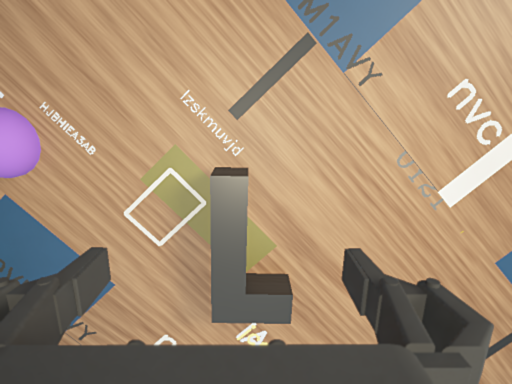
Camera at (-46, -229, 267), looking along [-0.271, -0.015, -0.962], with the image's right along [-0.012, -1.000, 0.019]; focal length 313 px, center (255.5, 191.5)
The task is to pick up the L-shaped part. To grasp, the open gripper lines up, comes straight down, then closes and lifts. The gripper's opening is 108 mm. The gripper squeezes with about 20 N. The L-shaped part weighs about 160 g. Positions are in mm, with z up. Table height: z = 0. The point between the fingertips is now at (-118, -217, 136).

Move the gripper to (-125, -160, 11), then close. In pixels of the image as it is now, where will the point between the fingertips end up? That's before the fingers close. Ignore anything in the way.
(170, 200)

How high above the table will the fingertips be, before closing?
11 mm

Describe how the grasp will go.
A finger hits the L-shaped part on the way in.

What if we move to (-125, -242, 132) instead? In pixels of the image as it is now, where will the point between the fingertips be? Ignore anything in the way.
(278, 271)

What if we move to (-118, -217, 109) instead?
(230, 239)

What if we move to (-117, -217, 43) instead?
(235, 202)

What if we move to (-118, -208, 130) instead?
(209, 258)

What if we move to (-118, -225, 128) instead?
(244, 256)

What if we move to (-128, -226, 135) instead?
(246, 282)

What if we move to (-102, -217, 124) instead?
(227, 221)
